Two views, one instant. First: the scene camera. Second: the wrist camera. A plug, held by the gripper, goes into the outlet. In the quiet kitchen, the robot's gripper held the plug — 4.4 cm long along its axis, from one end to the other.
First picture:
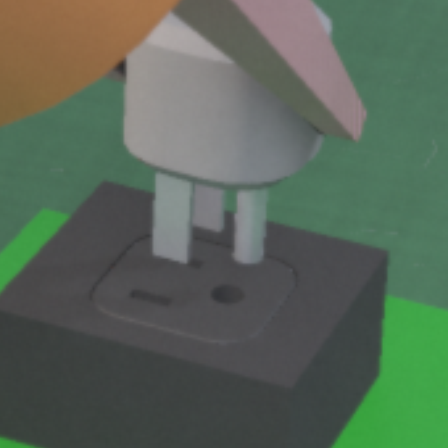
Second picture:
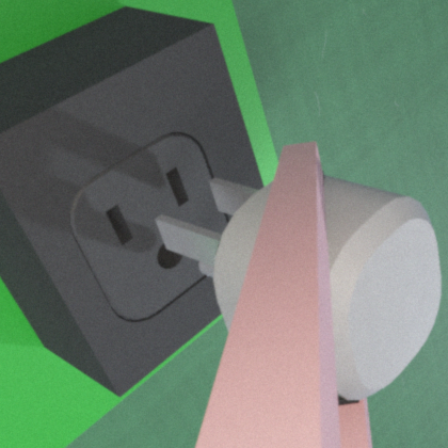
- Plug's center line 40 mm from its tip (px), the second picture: (378, 297)
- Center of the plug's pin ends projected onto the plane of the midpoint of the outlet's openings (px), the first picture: (215, 278)
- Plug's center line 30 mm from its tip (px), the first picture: (226, 86)
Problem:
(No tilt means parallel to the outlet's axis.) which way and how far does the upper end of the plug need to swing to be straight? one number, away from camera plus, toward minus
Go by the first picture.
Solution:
-4°
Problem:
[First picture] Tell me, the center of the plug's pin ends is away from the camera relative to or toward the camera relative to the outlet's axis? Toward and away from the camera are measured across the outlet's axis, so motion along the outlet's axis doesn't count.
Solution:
Away
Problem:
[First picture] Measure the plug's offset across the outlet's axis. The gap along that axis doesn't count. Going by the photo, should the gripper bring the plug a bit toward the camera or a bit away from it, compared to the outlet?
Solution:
A bit toward the camera, 2.5 mm.
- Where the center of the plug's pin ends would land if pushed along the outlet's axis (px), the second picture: (178, 227)
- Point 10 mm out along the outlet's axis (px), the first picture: (196, 235)
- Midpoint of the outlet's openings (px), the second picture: (159, 228)
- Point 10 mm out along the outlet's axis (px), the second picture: (195, 244)
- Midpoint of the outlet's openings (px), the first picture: (195, 286)
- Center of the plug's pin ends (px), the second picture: (197, 235)
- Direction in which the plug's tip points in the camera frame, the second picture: [-0.84, -0.25, 0.48]
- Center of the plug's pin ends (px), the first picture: (215, 250)
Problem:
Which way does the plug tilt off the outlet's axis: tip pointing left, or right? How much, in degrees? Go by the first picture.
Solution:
Left, 2°
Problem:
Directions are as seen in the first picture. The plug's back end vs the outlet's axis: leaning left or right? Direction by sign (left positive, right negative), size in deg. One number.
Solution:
-2
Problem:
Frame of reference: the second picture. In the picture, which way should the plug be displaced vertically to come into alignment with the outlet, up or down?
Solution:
Down
